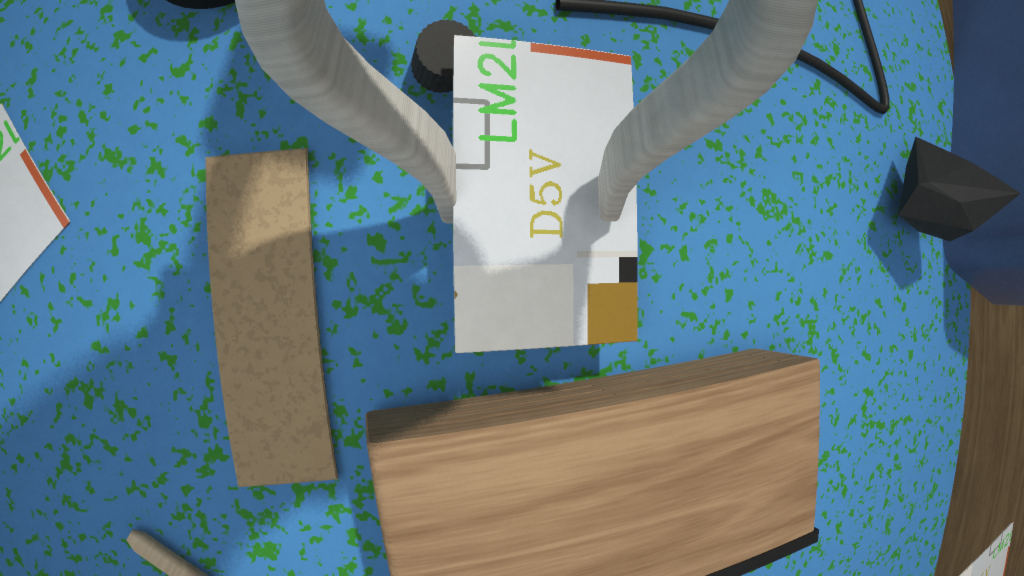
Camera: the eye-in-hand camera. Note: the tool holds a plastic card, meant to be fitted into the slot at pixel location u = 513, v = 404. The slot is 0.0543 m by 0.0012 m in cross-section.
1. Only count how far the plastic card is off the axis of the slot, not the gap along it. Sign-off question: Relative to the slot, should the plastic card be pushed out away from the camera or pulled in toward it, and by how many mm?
In toward the camera, 2.7 mm

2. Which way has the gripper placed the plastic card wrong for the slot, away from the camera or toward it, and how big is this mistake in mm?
Away from the camera, 2.7 mm.

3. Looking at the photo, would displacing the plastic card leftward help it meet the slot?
Yes

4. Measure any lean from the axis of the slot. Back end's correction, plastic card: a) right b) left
b
